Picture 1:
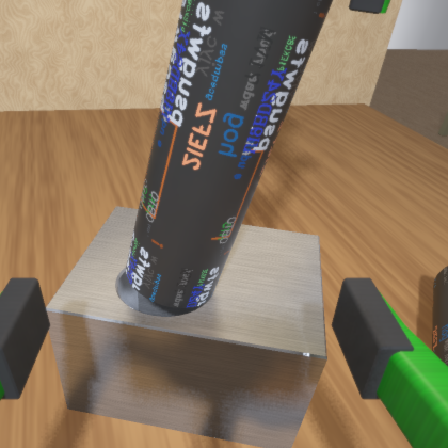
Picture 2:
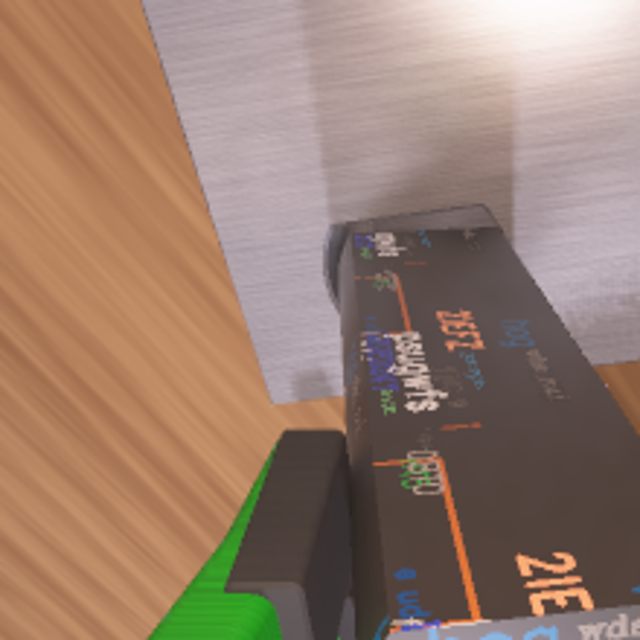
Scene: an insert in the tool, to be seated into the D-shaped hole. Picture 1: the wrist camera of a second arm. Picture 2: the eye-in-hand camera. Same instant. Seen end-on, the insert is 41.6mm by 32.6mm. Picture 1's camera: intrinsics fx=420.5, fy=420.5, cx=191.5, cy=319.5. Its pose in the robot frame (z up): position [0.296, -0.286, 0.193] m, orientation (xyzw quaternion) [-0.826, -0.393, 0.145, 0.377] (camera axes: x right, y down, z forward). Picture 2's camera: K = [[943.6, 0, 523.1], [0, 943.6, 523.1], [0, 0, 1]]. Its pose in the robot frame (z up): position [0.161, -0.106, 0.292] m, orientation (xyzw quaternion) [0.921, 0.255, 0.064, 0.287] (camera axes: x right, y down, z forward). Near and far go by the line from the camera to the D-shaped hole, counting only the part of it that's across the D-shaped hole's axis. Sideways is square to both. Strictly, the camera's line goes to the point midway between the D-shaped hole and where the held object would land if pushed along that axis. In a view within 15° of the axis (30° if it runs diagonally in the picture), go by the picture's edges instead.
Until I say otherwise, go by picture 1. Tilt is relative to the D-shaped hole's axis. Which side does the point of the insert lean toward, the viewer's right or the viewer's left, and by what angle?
The viewer's left, 12°

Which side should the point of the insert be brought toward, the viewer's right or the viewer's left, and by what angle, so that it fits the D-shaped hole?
The viewer's right, 12°

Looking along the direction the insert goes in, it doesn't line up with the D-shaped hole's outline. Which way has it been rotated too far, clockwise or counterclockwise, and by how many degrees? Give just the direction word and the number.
clockwise 8

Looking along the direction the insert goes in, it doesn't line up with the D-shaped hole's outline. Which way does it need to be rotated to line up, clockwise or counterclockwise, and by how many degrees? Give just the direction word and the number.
counterclockwise 8

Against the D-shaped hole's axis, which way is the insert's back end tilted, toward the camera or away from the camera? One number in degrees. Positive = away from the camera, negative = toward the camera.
-1

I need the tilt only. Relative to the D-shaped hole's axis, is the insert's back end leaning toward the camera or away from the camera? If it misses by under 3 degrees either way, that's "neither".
neither

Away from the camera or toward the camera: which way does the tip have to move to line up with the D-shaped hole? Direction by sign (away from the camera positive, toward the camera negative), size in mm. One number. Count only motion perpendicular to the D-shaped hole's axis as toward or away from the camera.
1

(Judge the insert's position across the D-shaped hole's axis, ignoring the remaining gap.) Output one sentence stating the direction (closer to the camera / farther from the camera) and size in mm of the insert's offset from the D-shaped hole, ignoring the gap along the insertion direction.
The insert is 1 mm closer to the camera.

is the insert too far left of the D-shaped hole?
no

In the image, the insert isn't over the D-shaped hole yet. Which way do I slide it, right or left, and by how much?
Left, 3 mm
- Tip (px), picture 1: [170, 276]
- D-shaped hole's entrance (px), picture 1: [165, 283]
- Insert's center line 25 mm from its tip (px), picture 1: [185, 230]
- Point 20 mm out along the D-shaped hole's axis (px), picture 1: [165, 247]
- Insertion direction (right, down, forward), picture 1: [-0.06, 0.74, 0.67]
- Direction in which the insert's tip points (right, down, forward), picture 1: [-0.27, 0.70, 0.66]
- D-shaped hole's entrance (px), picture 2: [418, 272]
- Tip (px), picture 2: [428, 281]
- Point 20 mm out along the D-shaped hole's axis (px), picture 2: [407, 303]
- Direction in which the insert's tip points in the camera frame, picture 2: [-0.18, -0.50, 0.85]
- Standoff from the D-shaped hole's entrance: 5 mm
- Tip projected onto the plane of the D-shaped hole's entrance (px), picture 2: [430, 274]
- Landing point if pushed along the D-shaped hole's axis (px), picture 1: [170, 285]

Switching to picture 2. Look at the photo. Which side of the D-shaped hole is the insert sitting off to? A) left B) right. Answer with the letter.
B

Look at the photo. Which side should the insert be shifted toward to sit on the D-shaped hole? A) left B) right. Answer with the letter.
A

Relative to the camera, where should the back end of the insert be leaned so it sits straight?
Away from the camera

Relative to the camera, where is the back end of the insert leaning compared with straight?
Toward the camera
